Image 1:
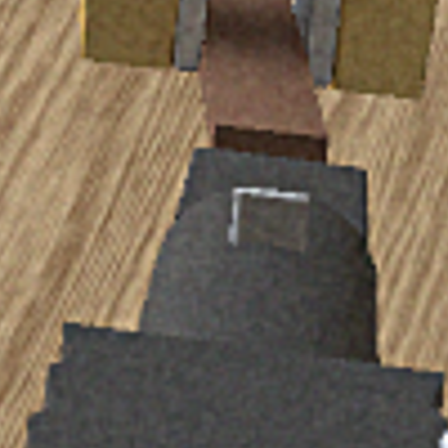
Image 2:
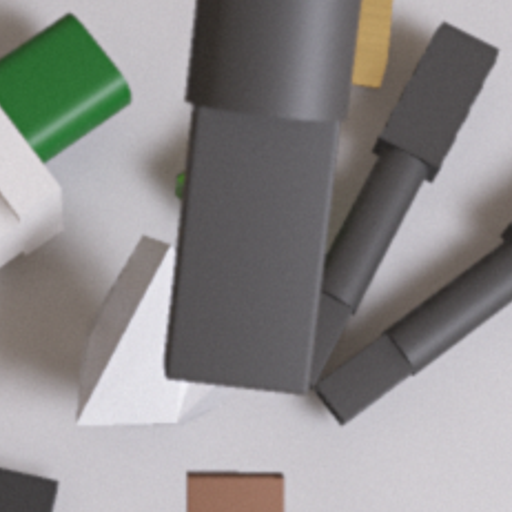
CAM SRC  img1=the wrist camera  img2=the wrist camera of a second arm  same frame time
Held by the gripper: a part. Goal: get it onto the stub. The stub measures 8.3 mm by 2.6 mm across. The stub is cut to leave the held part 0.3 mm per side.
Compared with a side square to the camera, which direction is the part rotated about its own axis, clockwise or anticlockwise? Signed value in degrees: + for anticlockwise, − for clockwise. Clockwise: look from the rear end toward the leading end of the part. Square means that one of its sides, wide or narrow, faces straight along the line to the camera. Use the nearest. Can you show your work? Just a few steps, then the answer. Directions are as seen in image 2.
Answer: Across its leading end, its midline runs from (162, 371) to (304, 386)
Square to the camera, that would run from (163, 369) to (304, 388)
So it's rolled about 5° anticlockwise
Answer: 5

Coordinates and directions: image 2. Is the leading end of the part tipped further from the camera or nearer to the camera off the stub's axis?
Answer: further

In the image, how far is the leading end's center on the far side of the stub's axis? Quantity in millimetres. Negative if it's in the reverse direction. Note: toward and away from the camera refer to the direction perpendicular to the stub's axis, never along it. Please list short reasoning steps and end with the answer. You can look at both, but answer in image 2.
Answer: Image 2: leading end at (233, 379), stub at (235, 474)
Image 1: leading end at (276, 204), stub at (270, 148)
Let g be the gap along the axis, d the offset away from image 2's camera, and s the offset to the right in image 2
s ≈ -0.2 mm
In image 2 it looks 8.0 mm out along the axis: 0.98 g + 0.2 d = 8.0
In image 1 it looks 3.8 mm out along the axis: 0.29 g + 0.89 d - 0.35 s = 3.8
Solving: g = 7.8 mm, d = 1.6 mm
Answer: 1.6

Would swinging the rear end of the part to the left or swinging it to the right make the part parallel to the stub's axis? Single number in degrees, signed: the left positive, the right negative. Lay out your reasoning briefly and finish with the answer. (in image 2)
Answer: Leading end at (233, 379)
30 mm back along its center line: (274, 34)
If it were straight, that would be at (236, 32)
The difference has a component of 37.8 px to the right
At about 11.62 px/mm, that's 37.8 / 11.62 = 3.3 mm
Its rear end leans asin(3.3 / 30) = 6° that way, so its leading end points to the left
Answer: 6

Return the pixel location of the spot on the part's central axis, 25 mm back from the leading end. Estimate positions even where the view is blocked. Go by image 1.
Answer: (265, 283)

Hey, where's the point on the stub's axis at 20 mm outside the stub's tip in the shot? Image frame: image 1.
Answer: (289, 238)

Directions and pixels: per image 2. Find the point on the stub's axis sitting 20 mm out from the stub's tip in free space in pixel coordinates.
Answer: (236, 239)

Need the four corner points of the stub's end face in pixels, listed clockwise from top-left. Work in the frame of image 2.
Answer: (186, 470), (282, 471), (284, 478), (186, 476)

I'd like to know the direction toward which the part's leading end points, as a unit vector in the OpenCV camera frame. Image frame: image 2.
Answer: [-0.11, 0.99, 0.08]

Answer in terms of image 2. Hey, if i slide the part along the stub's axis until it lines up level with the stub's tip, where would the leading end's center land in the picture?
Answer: (232, 470)

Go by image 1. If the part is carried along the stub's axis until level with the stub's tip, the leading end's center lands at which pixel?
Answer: (268, 169)

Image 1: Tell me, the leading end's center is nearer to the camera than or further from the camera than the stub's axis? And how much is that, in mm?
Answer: 1.5 mm further

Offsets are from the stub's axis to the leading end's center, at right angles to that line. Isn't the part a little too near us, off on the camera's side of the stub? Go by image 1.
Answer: No
